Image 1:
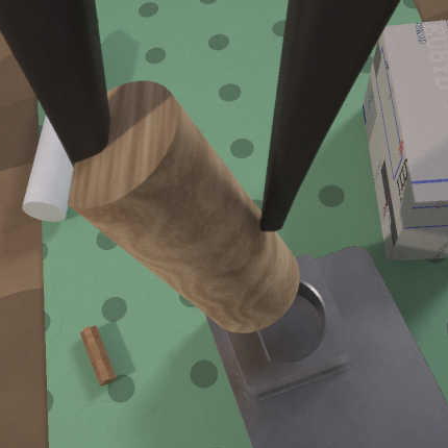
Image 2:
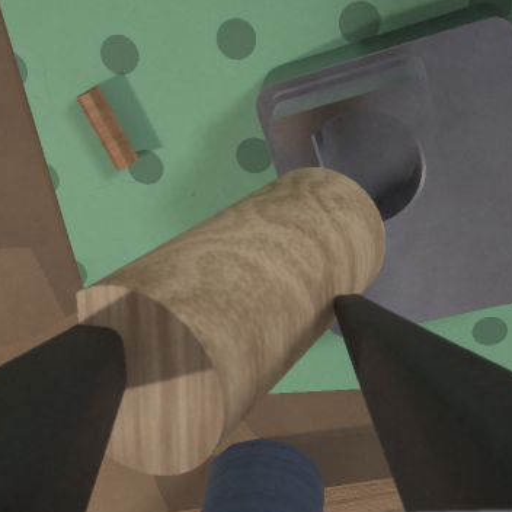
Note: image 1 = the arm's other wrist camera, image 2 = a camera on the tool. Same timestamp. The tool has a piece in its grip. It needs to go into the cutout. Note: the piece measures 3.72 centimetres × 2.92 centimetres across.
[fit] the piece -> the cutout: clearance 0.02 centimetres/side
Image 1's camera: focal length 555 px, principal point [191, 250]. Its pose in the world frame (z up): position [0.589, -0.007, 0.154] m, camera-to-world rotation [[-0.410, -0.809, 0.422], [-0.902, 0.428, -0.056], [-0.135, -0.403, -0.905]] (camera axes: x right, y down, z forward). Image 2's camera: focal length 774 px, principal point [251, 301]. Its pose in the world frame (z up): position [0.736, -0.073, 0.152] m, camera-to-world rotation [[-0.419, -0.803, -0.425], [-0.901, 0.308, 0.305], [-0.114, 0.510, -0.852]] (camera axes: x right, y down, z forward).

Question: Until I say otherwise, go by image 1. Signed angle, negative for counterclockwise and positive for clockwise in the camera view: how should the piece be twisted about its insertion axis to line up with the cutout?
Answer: -18°

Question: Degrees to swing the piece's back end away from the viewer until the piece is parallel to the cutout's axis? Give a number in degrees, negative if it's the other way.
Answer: -6

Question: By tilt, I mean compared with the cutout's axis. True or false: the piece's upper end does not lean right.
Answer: true

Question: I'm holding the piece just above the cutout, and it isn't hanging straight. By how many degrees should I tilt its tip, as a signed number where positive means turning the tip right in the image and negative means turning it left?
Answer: -21°

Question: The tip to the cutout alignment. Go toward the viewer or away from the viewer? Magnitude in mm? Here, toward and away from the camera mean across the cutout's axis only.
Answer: Away, 0.8 mm
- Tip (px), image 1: [249, 283]
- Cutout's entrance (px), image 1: [281, 317]
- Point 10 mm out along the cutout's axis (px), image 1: [281, 310]
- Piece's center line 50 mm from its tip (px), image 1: [181, 214]
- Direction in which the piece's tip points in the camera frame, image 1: [0.47, 0.45, 0.76]
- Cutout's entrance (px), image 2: [361, 172]
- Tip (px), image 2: [317, 236]
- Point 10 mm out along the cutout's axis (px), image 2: [361, 184]
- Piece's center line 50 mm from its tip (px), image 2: [227, 308]
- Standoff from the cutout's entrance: 45.3 mm
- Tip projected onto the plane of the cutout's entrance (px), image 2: [323, 173]
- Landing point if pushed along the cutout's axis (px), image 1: [253, 320]
